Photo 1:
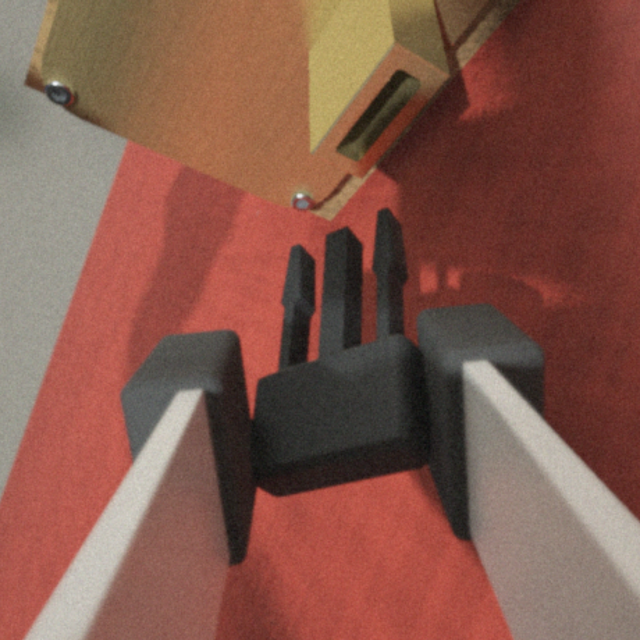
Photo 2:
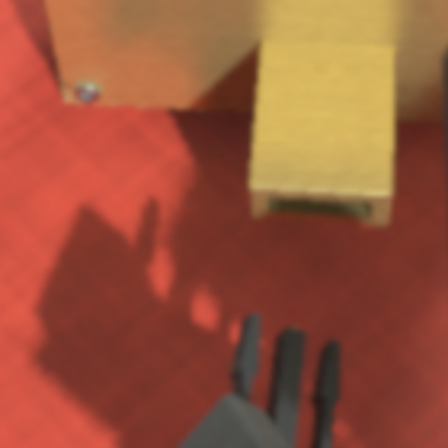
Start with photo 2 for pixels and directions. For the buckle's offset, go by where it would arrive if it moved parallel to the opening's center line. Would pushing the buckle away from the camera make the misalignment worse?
No

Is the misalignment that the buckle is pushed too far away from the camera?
No

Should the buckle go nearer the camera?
No

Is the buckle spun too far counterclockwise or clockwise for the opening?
Clockwise

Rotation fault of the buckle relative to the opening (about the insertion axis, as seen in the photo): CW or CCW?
CW

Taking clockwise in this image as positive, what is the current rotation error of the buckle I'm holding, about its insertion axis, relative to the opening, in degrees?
+25°

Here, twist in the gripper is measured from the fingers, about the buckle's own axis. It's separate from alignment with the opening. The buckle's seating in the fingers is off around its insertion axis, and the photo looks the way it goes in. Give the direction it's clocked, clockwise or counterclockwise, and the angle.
counterclockwise, 29°

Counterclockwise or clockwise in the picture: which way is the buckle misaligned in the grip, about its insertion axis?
counterclockwise

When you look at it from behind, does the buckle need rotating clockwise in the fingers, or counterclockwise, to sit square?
clockwise

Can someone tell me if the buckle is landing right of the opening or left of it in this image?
It's landing left of it.

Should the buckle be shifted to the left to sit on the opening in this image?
No

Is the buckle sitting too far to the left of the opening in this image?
Yes

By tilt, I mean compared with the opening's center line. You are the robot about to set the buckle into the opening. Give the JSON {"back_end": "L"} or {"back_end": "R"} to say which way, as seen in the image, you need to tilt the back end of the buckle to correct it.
{"back_end": "R"}

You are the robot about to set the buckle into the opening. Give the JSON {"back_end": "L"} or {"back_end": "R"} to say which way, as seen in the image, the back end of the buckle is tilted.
{"back_end": "L"}

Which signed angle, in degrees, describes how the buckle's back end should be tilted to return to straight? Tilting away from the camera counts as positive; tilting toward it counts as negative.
+3°
